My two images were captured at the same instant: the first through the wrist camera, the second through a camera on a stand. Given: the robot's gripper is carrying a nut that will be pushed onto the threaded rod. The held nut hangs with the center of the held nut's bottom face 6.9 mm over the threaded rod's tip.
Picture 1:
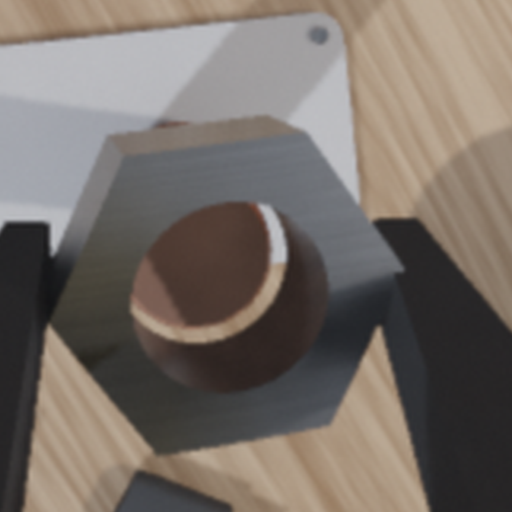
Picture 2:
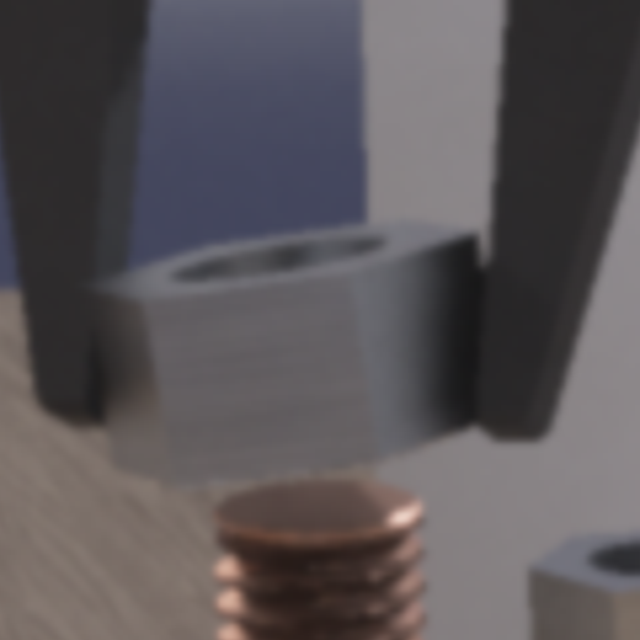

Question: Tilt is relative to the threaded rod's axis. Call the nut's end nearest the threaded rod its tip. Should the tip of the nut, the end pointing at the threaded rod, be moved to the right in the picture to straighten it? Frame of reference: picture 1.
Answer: Yes
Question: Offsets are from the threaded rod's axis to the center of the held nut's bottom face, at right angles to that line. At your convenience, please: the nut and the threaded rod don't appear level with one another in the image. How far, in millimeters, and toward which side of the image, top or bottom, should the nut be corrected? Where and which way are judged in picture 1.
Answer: Toward the bottom, 0.8 mm
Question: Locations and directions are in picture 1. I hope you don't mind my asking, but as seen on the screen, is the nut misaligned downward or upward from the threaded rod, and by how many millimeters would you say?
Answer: Upward, 0.8 mm
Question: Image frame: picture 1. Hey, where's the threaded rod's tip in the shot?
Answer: (194, 255)
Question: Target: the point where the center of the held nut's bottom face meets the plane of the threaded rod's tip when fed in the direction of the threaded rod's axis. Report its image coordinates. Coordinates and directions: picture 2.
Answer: (310, 504)
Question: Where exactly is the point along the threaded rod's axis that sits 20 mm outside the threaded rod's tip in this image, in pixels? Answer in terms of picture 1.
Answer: (200, 288)
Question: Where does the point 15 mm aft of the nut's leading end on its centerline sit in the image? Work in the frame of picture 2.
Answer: (286, 307)
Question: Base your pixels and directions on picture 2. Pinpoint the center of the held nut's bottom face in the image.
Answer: (308, 442)
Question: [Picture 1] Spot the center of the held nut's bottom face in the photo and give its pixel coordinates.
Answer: (201, 259)
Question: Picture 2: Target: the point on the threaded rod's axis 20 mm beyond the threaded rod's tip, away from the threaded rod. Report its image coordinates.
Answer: (312, 324)
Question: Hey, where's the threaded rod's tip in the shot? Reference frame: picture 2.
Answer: (317, 503)
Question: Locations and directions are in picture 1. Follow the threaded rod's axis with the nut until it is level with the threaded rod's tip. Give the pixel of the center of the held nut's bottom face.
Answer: (199, 249)
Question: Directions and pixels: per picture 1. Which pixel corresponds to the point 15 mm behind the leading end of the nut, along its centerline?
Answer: (223, 288)
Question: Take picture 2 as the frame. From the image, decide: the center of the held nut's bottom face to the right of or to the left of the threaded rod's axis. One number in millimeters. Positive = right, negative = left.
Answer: -0.8
